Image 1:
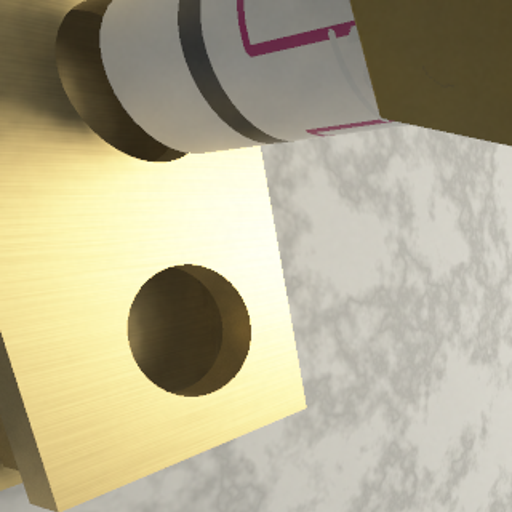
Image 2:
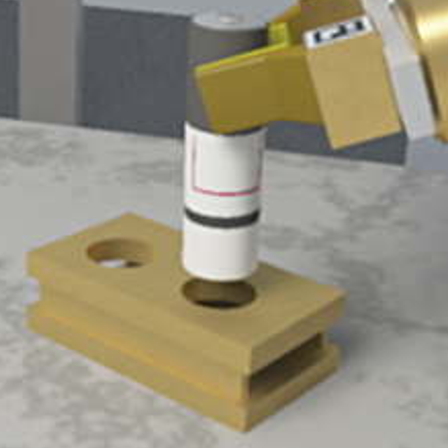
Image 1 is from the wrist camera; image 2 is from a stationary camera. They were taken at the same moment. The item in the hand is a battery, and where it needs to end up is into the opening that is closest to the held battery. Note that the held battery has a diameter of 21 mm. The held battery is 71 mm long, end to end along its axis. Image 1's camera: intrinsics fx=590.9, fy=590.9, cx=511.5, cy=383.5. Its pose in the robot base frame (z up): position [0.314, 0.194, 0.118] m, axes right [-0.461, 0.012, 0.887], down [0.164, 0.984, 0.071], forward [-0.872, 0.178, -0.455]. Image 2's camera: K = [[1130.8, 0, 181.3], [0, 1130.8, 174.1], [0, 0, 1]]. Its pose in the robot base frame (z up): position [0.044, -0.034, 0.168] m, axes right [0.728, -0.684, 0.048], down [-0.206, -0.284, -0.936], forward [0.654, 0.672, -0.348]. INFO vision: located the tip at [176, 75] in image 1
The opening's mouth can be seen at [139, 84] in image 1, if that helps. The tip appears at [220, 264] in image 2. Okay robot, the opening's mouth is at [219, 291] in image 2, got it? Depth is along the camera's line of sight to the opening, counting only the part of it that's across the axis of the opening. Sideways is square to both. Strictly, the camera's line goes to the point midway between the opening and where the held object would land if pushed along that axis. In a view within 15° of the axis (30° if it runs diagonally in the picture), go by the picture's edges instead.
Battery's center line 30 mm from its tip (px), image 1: [340, 38]
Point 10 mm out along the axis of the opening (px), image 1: [182, 72]
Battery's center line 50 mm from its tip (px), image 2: [226, 94]
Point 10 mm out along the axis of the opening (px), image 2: [221, 259]
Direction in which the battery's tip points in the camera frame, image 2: [-0.02, 0.93, 0.36]
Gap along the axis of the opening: 8.6 mm
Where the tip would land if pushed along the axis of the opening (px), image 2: [218, 291]
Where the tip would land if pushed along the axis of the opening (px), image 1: [140, 84]
